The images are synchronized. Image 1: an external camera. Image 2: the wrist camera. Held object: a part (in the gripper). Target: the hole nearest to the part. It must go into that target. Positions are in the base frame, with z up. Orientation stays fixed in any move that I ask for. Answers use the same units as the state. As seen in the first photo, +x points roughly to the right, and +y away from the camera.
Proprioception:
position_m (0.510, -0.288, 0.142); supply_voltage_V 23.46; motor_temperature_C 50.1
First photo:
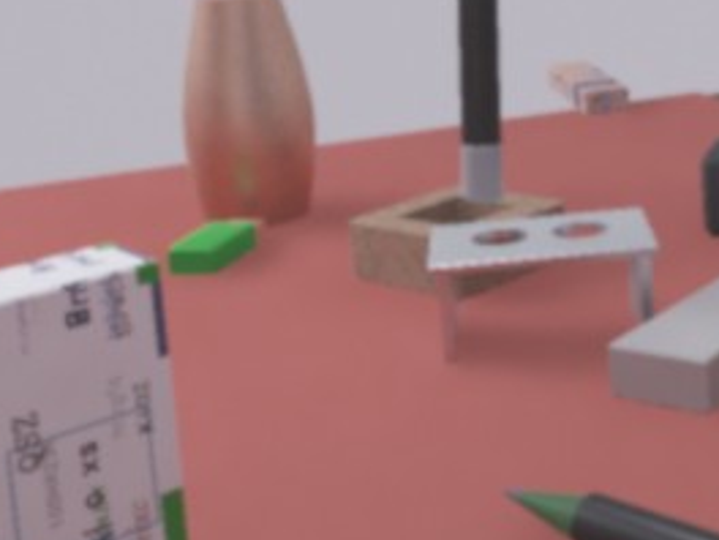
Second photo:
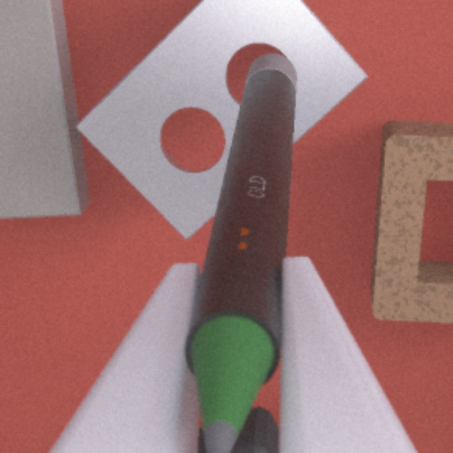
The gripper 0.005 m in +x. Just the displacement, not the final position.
(0.005, 0.000, 0.000)
